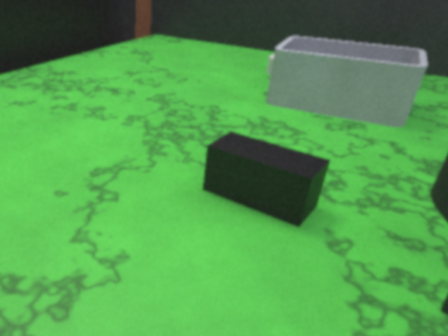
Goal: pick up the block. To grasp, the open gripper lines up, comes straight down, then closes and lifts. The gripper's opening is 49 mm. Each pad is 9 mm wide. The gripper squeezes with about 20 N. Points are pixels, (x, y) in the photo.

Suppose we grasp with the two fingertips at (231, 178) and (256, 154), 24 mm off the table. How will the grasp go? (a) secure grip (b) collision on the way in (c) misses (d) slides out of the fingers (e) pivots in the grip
a
